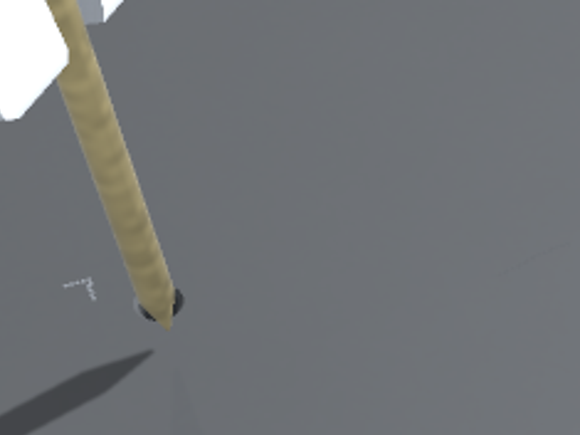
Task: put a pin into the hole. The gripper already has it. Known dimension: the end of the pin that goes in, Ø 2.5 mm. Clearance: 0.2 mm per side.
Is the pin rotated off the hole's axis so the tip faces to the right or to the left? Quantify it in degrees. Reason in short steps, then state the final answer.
Tip at (167, 328)
20 mm back along its center line: (95, 123)
If it were straight, that would be at (124, 80)
The difference has a component of 36.2 px to the left
At about 17.02 px/mm, that's 36.2 / 17.02 = 2.1 mm
Its rear end leans asin(2.1 / 20) = 6° that way, so its tip points to the right
So: 6° right
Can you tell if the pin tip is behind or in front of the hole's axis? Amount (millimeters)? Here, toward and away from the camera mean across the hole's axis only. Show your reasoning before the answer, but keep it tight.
Tip at (167, 328), hole at (158, 302)
Gap along the axis ≈ 1.4 mm
Pushed straight in, it lands at (170, 343)
Its miss has a component of 42.0 px toward the viewer
Scale that way ≈ 10.54 px/mm
Offset = 42.0 / 10.54 = 4.0 mm
So: 4.0 mm in front
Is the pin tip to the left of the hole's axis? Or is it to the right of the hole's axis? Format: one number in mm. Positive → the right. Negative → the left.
0.3
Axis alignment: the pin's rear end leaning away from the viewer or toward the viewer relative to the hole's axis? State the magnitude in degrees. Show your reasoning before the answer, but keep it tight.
If it were straight, the pin would be seen about 45° from end-on
It's seen about 37° from end-on
Its rear end leans 45 - 37 = 8° toward the viewer, so its tip points away from the viewer
So: 8° toward
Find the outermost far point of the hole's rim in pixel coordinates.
(155, 287)
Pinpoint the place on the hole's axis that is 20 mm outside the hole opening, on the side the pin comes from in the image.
(115, 57)
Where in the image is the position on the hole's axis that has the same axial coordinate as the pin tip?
(155, 287)
